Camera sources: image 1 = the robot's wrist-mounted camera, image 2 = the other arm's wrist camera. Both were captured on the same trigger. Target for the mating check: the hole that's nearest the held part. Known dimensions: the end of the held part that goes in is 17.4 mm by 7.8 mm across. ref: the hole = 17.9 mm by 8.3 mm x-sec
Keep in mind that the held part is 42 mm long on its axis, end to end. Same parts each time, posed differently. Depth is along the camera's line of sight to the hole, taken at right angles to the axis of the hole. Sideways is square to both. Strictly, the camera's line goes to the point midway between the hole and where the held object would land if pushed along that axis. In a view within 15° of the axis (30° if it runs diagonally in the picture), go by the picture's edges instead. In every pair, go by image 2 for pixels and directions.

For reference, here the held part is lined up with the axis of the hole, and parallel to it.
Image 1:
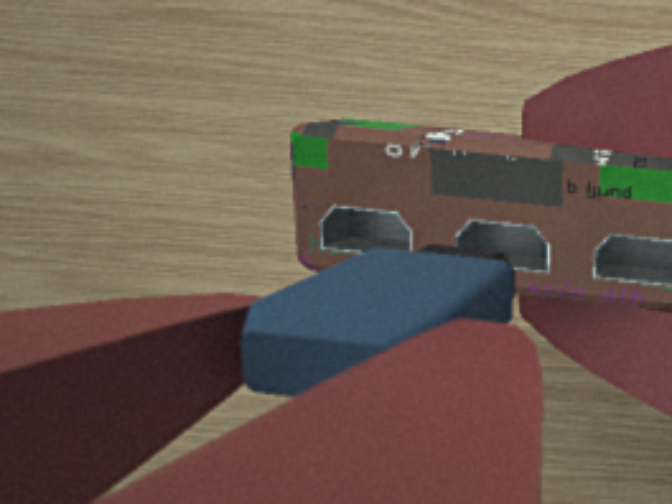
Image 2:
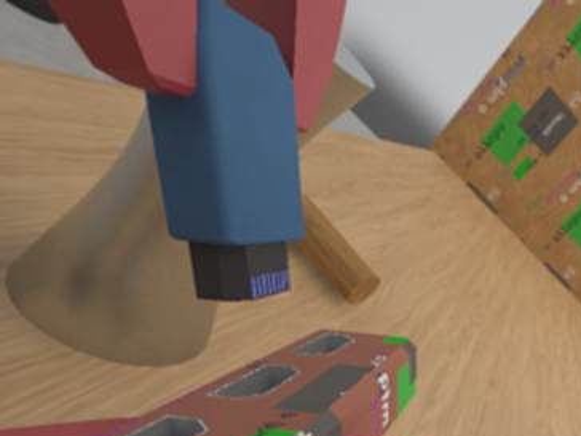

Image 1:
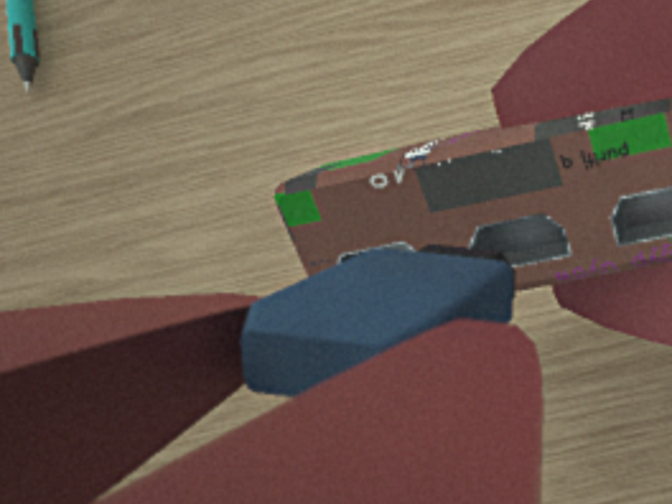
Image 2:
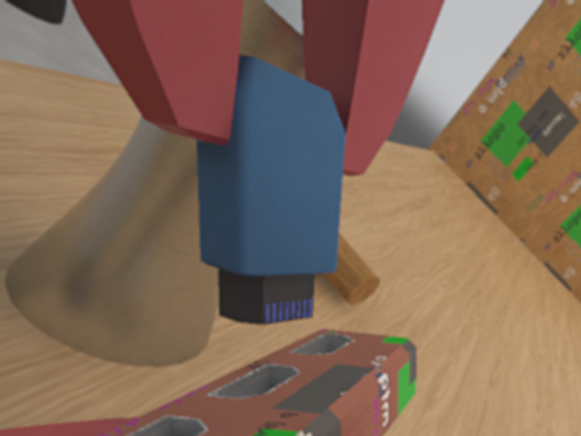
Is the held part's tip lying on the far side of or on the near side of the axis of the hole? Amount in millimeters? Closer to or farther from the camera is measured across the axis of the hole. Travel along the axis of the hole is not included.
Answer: Far side, 4.4 mm
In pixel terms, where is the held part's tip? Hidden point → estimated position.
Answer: (274, 316)
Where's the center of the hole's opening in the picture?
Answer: (261, 380)
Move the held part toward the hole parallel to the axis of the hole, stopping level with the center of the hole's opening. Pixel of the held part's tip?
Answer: (279, 371)

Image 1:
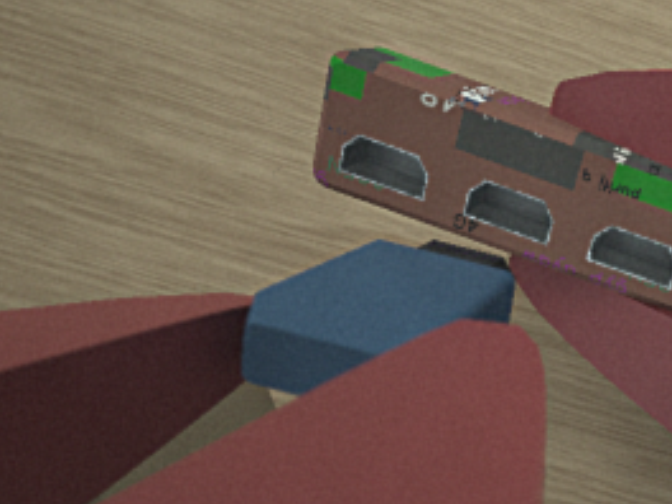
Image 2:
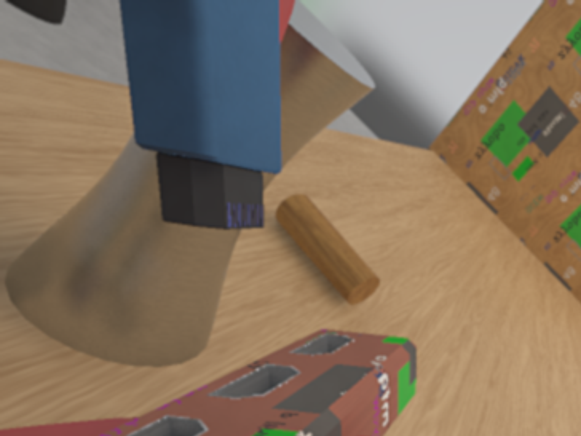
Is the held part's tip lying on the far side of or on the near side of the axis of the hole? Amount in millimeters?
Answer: Near side, 1.8 mm
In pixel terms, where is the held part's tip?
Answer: (222, 225)
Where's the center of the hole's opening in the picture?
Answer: (261, 380)
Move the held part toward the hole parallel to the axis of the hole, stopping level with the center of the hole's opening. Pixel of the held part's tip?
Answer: (243, 385)
